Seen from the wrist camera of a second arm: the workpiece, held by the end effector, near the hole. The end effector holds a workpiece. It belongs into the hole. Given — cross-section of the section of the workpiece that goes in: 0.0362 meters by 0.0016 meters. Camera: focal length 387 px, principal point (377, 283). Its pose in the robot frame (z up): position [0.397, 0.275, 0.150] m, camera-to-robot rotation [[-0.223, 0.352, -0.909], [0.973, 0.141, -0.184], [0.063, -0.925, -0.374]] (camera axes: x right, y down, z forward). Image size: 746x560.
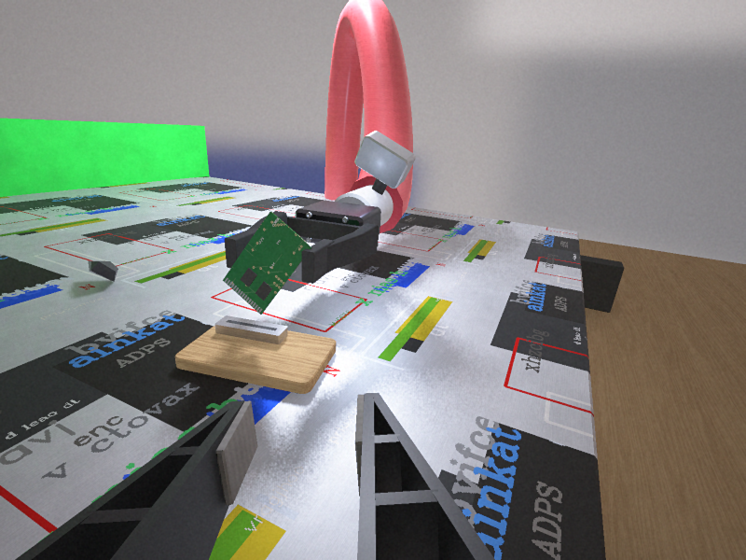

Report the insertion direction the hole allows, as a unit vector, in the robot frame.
[0.00, 0.00, -1.00]
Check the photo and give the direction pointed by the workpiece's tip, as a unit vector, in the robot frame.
[0.16, -0.55, -0.82]
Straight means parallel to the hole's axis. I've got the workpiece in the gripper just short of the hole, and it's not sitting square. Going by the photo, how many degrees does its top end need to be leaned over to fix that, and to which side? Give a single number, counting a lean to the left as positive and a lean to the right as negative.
33°
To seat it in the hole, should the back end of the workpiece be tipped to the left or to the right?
left
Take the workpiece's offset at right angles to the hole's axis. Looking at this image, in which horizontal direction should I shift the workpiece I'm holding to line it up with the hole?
To the right.
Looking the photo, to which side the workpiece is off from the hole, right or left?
Left
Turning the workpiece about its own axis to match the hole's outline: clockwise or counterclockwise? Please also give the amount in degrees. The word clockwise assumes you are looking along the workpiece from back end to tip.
Counterclockwise, 5°
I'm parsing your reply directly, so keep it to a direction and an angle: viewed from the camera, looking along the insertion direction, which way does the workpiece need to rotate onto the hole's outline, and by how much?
counterclockwise 5°
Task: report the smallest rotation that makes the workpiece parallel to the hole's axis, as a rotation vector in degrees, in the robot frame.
[33, 10, 0]
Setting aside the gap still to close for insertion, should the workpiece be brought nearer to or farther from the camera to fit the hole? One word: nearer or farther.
nearer
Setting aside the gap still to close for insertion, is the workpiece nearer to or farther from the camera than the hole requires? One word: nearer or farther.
farther
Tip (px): (242, 297)
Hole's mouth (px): (251, 325)
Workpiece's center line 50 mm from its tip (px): (282, 241)
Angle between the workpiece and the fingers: 78°
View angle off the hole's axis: 62°
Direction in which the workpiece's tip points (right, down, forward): [-0.62, 0.74, 0.27]
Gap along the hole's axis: 20.1 mm
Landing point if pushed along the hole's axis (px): (244, 323)
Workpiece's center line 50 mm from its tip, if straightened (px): (236, 226)
